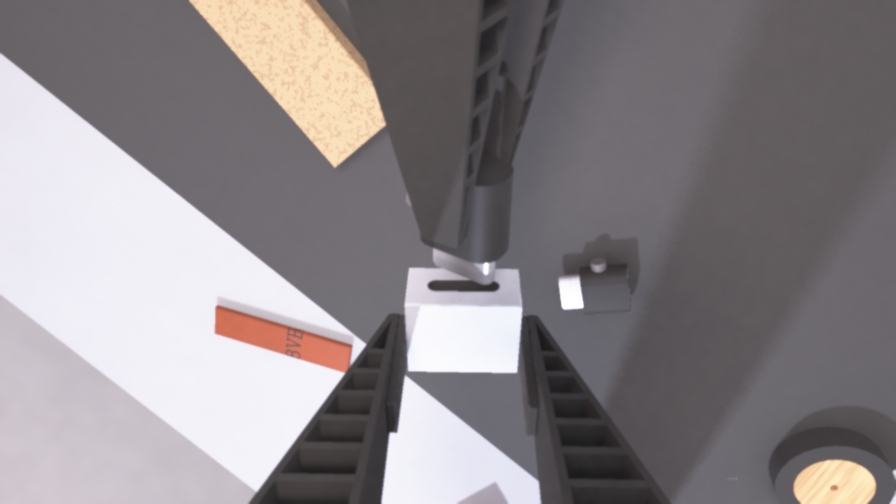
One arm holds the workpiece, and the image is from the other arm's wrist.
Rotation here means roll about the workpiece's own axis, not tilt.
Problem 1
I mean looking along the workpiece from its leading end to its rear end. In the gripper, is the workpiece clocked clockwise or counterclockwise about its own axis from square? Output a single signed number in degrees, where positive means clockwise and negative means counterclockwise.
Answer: -6.2
